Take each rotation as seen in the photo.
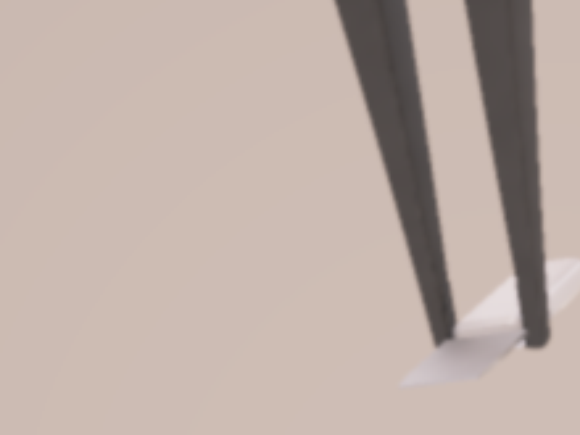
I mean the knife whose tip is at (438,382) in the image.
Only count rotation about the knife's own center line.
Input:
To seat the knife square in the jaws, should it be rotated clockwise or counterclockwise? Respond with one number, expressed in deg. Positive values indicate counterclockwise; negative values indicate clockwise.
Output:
-5.6

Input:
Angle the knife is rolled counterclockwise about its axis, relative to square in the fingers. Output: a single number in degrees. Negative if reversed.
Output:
+5.6
